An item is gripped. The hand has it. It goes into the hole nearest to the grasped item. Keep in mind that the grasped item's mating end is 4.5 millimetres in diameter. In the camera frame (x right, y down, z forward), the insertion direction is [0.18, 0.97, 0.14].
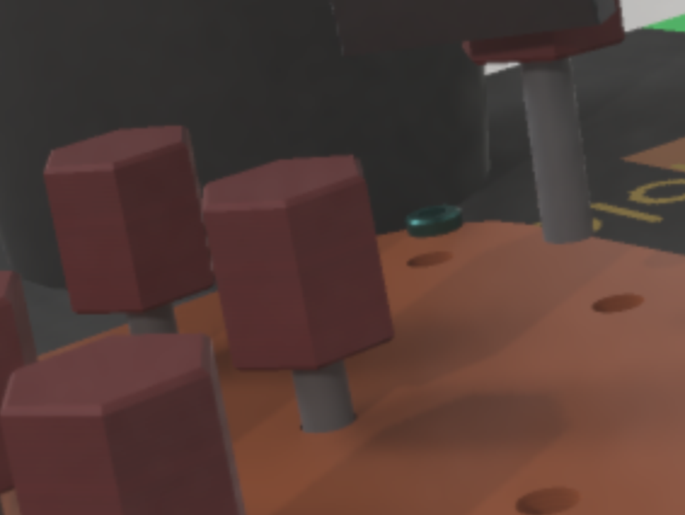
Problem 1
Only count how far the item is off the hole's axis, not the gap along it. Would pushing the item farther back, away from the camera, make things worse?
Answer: No

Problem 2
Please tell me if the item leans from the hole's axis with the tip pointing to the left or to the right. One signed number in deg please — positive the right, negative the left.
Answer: -2

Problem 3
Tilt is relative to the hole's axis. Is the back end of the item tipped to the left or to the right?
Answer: right
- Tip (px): x=568, y=236
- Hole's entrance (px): x=617, y=303
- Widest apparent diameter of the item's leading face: 51 px
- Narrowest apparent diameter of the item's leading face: 13 px
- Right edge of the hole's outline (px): x=644, y=299
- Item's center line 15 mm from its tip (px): x=546, y=72
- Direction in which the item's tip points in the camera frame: [0.14, 0.98, 0.11]
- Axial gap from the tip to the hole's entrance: 8.3 mm
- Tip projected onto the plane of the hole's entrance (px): x=584, y=325
